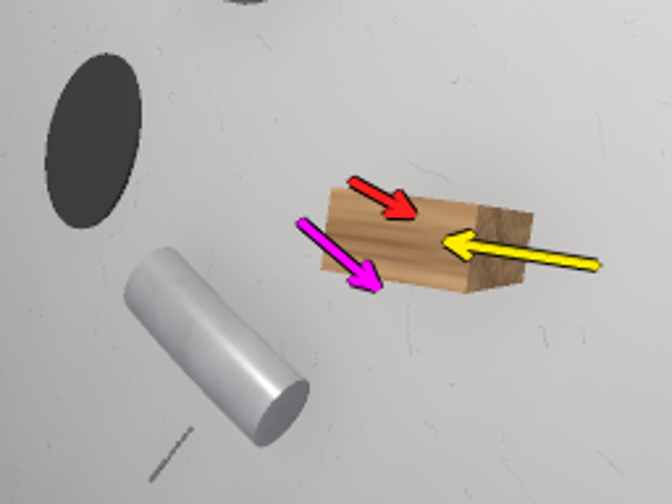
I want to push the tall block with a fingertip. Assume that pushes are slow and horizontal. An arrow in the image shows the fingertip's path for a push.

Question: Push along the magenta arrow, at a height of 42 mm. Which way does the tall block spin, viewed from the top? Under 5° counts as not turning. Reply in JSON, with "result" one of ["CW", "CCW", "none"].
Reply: {"result": "CCW"}
